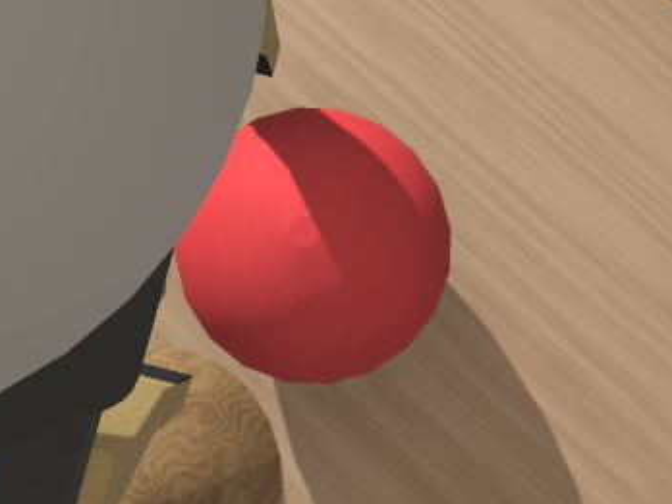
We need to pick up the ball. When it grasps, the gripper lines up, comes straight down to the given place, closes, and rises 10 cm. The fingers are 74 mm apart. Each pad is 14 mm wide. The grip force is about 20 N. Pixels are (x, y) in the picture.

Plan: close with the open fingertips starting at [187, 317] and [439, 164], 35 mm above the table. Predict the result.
It's held firmly, and lifts cleanly.
